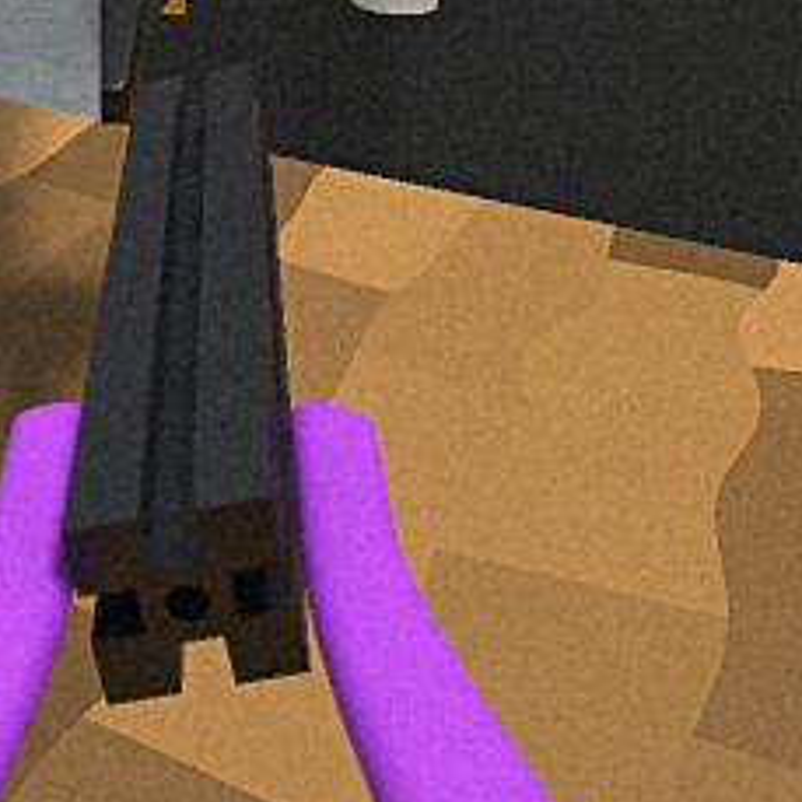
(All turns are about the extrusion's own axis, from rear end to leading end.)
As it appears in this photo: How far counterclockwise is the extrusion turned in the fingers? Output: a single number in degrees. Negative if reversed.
12
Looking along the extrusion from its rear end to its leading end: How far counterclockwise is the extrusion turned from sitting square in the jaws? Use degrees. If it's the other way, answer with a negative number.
12
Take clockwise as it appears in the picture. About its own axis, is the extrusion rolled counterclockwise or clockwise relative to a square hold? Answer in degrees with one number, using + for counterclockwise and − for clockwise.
12
